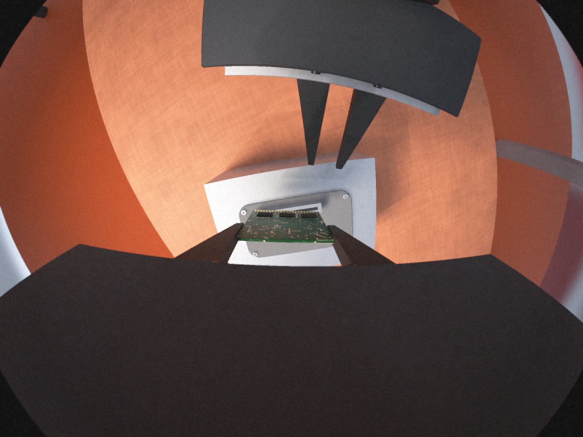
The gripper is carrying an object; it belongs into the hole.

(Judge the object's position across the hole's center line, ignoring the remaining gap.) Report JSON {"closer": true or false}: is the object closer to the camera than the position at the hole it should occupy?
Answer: {"closer": true}
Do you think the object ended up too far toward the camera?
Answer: Yes
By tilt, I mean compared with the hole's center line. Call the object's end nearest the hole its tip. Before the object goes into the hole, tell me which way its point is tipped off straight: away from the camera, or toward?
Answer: Away
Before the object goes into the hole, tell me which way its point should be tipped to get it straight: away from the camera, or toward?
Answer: Toward
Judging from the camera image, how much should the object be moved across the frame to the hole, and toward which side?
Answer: 1.5 mm toward the right
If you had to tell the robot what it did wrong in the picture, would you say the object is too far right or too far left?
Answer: I'd say it's too far left.
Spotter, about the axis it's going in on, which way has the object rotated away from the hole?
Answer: Clockwise
